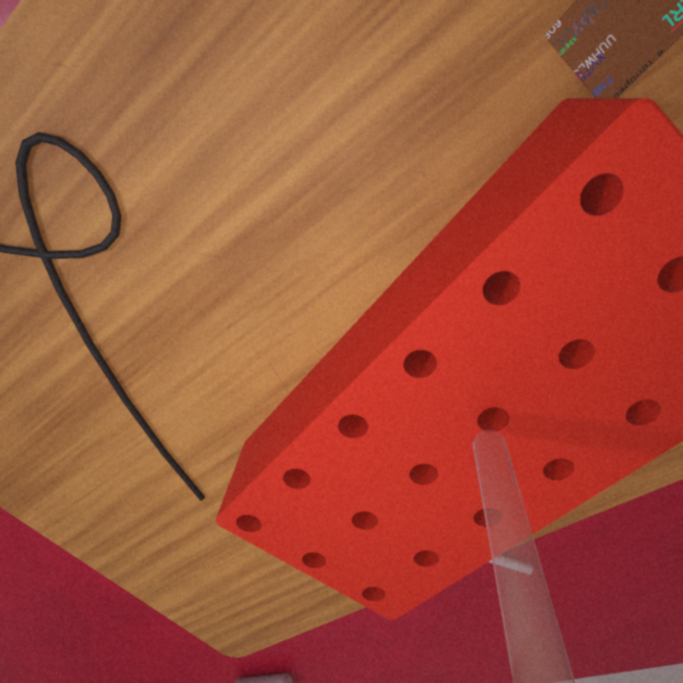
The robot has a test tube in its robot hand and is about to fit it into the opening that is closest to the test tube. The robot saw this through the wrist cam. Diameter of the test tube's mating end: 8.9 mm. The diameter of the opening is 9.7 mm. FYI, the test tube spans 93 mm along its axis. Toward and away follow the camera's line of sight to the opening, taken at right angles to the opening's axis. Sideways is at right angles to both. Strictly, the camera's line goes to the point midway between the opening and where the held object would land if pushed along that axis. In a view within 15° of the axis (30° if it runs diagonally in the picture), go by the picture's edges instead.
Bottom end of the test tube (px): (488, 442)
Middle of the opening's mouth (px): (493, 419)
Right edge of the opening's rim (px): (509, 415)
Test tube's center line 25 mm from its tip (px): (502, 502)
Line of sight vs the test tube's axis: 34°
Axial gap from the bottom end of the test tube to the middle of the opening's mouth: 11 mm
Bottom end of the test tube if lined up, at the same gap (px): (502, 445)
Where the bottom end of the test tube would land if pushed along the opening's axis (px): (480, 416)
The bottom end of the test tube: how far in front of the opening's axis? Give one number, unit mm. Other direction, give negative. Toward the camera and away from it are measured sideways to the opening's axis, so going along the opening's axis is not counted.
2
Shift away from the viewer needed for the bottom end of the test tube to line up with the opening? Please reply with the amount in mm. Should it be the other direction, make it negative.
2
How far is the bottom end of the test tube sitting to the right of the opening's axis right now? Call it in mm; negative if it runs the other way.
-3
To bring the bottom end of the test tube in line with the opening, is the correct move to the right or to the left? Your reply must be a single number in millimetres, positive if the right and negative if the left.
3
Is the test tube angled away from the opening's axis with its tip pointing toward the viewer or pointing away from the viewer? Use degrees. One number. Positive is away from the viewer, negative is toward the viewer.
9
